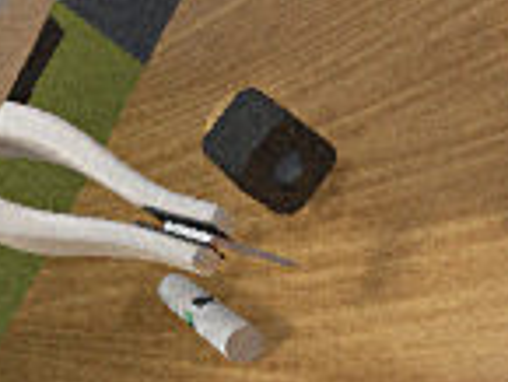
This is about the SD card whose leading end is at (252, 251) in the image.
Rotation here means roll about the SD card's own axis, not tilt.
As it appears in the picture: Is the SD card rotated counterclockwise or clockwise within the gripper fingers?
Counterclockwise
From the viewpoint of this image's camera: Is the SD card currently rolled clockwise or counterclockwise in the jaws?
Counterclockwise
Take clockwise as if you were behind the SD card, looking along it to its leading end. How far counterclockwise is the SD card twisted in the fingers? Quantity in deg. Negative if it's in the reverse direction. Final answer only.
-9.1
